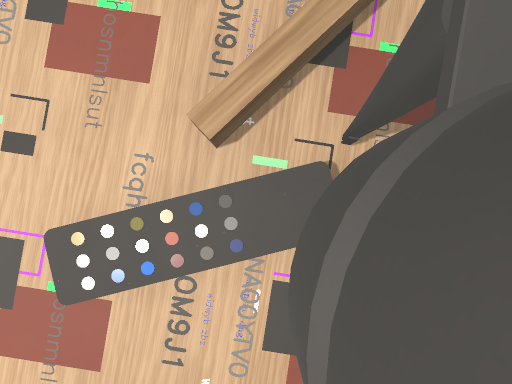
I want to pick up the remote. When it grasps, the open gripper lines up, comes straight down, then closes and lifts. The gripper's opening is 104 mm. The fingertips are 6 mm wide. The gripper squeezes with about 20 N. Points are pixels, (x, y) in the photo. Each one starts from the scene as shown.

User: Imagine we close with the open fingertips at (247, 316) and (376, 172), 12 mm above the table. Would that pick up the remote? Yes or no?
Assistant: No

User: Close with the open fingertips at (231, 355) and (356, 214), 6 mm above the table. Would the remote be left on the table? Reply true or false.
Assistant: true

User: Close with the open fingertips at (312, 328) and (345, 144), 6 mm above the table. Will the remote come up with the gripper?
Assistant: No.
